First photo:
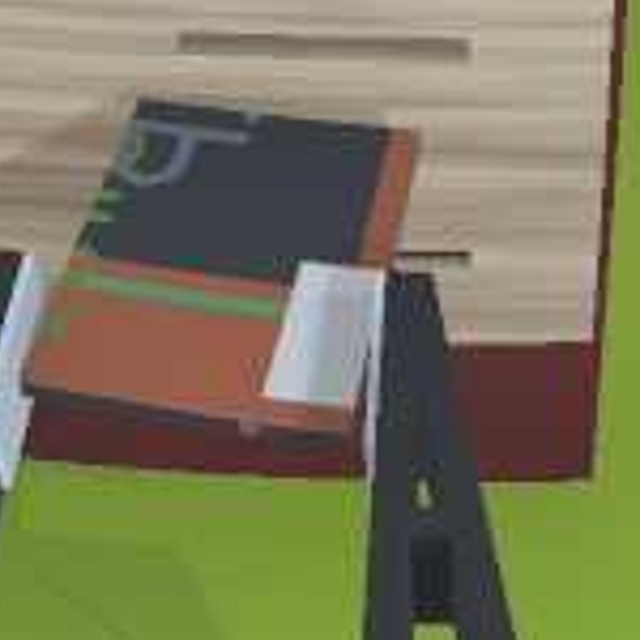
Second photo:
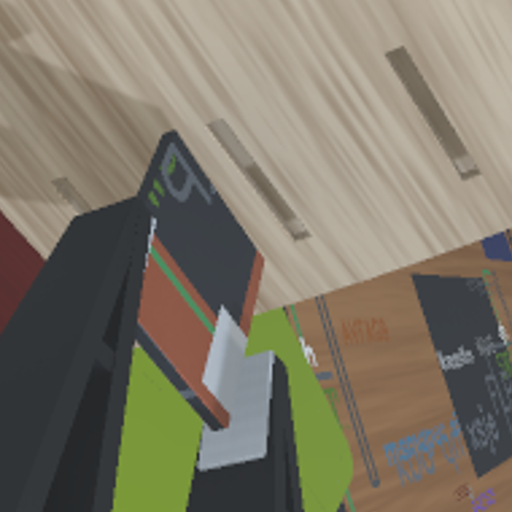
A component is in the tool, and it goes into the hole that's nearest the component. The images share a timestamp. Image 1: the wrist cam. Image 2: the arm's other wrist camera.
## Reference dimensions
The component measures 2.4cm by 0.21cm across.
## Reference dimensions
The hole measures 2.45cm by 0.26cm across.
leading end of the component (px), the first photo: (278,122)
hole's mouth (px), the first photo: (321,49)
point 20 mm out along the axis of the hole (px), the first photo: (301,216)
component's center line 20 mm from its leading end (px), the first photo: (220,295)
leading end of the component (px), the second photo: (215,198)
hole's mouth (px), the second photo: (259,183)
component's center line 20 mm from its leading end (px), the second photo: (185,295)
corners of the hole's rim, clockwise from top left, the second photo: (205,125), (222,119), (310,236), (294,241)
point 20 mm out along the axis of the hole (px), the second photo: (248,289)
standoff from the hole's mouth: 4.5 mm
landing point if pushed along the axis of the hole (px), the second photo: (218,177)
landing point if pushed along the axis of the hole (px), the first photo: (283,88)
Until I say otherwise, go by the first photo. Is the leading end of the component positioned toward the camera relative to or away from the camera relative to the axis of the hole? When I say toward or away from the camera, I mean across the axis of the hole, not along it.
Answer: away
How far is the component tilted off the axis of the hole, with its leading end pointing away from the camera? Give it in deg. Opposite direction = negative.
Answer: -2
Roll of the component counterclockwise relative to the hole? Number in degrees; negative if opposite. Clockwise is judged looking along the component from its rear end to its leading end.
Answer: 0
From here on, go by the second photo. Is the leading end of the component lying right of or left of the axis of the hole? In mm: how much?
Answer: 5.7 mm left
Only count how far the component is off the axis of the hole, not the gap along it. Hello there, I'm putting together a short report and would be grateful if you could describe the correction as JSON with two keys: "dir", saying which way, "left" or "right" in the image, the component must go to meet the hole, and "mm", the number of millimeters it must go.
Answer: {"dir": "right", "mm": 5.7}
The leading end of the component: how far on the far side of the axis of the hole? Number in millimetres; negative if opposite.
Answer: -0.2
